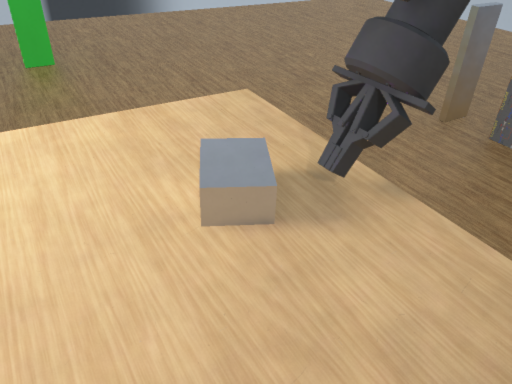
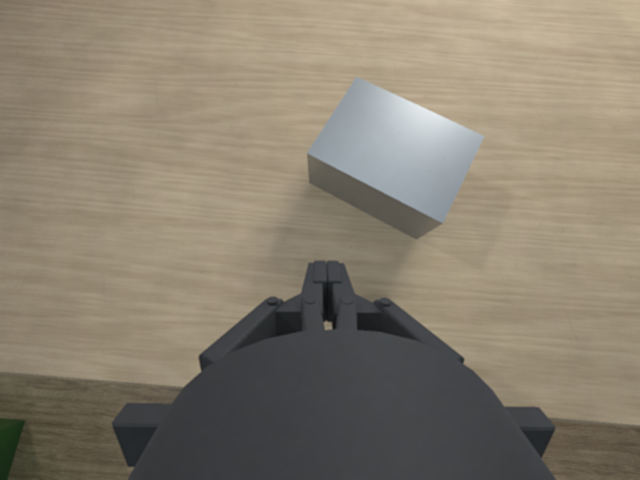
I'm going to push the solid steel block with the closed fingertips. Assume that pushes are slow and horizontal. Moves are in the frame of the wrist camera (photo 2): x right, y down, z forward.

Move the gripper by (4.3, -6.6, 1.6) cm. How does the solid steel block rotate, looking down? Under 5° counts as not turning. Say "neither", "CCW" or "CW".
CCW

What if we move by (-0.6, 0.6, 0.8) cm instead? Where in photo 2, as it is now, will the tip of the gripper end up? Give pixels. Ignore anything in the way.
(315, 286)

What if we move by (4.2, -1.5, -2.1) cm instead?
(414, 255)
